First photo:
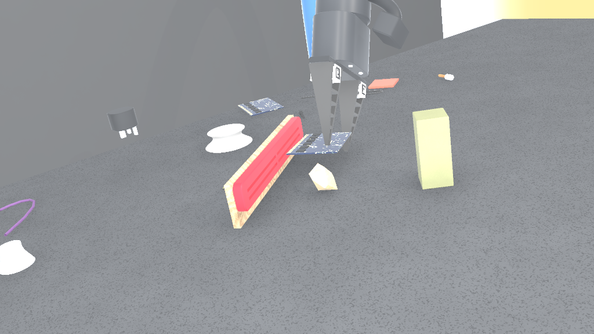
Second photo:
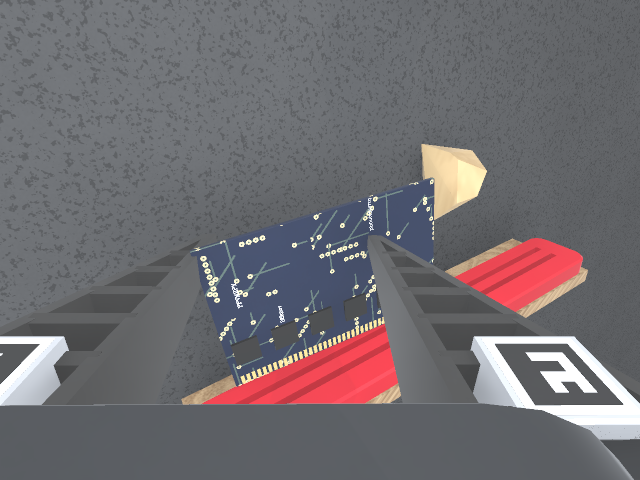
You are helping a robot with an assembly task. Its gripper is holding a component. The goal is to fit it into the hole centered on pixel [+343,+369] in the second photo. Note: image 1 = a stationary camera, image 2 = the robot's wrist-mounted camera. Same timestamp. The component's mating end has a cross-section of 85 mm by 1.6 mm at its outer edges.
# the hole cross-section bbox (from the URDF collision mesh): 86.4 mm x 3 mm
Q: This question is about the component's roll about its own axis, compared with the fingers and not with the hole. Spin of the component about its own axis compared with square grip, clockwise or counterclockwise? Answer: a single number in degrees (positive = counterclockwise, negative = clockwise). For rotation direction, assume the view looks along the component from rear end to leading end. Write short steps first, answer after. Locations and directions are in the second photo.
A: Across its leading end, its midline runs from [241, 383] to [427, 304]
Square in the fingers, that would run from [240, 352] to [446, 328]
So it's rolled about 23° counterclockwise
Final answer: 23

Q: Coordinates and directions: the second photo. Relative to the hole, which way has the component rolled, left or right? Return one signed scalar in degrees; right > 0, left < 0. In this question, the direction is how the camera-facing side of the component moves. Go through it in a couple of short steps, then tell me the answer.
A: Across its leading end, its midline runs from [241, 383] to [427, 304]
Matched to the hole, that would run from [244, 391] to [420, 299]
So it's rolled about 6° left
Final answer: -6

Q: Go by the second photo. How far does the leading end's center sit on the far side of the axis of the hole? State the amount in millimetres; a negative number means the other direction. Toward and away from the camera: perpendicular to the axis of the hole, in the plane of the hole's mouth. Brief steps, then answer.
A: The second photo: leading end at [342, 340], hole at [343, 369]
The first photo: leading end at [296, 143], hole at [288, 140]
Let g be the gap along the axis, d the offset away from the second photo's camera, and s the offset to the right in the second photo
s ≈ 0.9 mm
In the second photo it looks 10.7 mm out along the axis: 0.66 g + 0.75 d = 10.7
In the first photo it looks 9.4 mm out along the axis: 0.94 g - 0.05 d - 0.32 s = 9.4
Solving: g = 10.6 mm, d = 5.0 mm
Final answer: 5.0

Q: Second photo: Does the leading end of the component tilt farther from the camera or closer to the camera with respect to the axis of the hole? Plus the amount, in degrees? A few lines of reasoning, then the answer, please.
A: If it were straight, the component would be seen about 45° from end-on
It's seen about 46° from end-on
Its rear end leans 46 - 45 = 1° farther from the camera, so its leading end points closer to the camera
Final answer: 1° closer

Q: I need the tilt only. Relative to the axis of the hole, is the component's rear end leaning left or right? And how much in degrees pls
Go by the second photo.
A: 1° left
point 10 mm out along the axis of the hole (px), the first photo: [296, 139]
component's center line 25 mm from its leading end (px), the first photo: [318, 142]
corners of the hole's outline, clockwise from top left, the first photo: [298, 126], [298, 129], [277, 155], [277, 152]
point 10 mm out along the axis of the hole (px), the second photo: [341, 351]
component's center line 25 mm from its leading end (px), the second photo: [335, 288]
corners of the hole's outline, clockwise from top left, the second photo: [239, 422], [422, 323], [427, 327], [241, 429]
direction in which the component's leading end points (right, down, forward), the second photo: [0.13, 0.87, 0.47]
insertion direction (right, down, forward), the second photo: [0.10, 0.87, 0.48]
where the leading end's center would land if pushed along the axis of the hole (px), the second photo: [344, 359]
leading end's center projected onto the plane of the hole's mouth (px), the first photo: [288, 144]
